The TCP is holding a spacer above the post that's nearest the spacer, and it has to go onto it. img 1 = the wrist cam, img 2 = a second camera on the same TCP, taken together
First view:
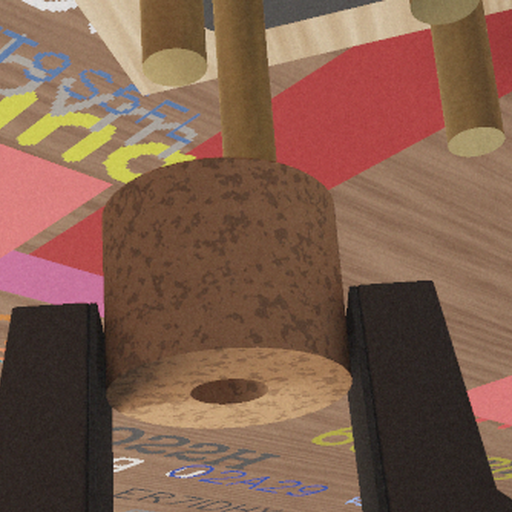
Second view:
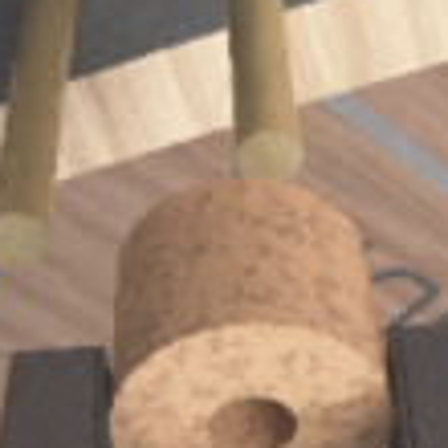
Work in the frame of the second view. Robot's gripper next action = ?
Move the spacer 3 mm right. Then push it straight on.
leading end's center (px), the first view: x=218, y=214
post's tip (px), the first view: x=175, y=68
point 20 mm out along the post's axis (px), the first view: x=185, y=252
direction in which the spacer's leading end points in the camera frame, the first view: [-0.06, -0.94, 0.34]
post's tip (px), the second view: x=269, y=158
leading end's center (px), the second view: x=241, y=275
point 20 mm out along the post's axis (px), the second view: x=283, y=300
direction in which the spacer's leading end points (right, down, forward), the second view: [-0.06, -0.74, 0.67]
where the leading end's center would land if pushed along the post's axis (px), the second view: x=234, y=162
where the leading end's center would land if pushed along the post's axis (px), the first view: x=208, y=65
